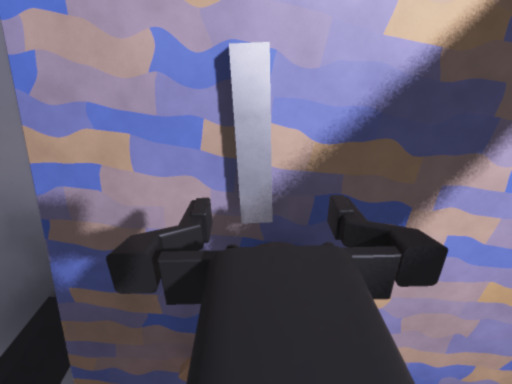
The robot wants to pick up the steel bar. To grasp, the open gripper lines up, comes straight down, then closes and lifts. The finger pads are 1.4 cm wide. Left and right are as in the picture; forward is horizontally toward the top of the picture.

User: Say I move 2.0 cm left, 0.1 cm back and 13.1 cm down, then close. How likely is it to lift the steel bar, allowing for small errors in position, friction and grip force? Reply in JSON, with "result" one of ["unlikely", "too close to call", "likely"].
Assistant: {"result": "likely"}

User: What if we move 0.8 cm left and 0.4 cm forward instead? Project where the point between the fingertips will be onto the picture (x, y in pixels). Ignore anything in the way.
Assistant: (255, 204)

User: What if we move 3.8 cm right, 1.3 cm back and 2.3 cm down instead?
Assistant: (327, 209)

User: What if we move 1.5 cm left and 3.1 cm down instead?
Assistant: (243, 186)

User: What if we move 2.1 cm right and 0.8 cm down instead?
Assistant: (306, 202)

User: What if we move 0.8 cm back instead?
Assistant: (269, 222)

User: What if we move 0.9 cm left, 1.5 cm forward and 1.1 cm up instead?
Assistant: (253, 194)

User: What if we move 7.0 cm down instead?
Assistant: (263, 164)

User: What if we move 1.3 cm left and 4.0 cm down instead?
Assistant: (246, 180)
